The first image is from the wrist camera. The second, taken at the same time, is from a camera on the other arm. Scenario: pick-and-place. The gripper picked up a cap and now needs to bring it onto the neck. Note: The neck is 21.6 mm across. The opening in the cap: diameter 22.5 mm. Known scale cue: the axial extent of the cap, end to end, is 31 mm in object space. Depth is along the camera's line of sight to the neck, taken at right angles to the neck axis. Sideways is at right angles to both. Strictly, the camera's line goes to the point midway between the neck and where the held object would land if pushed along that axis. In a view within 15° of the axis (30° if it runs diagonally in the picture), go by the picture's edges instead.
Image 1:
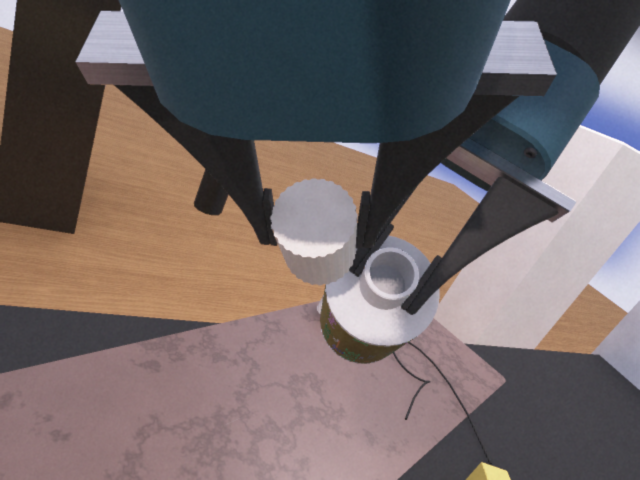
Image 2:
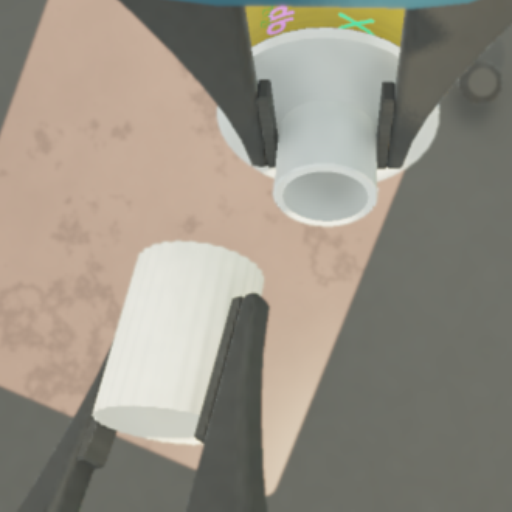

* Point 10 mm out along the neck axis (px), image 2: [324, 239]
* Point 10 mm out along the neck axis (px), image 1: [397, 264]
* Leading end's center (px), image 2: [201, 271]
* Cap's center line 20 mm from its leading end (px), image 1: [316, 230]
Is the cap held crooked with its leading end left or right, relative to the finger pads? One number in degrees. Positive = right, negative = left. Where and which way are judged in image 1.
3
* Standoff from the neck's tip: 0.0101 m
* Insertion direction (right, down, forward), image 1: [-0.03, 0.38, 0.93]
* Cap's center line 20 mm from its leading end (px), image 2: [180, 366]
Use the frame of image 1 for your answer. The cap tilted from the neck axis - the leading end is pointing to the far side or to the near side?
Far side
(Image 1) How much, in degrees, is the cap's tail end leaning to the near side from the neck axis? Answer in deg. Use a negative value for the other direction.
3
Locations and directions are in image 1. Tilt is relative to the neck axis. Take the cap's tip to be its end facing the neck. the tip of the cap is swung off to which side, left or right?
right
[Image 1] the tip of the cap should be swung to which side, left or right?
left
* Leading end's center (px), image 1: [319, 250]
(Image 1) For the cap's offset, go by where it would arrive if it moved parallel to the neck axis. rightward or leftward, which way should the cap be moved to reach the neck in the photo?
rightward
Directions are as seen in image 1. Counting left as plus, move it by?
-28.7 mm
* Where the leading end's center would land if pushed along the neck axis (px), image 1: [318, 260]
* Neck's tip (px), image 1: [392, 272]
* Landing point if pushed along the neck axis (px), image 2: [208, 230]
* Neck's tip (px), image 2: [325, 197]
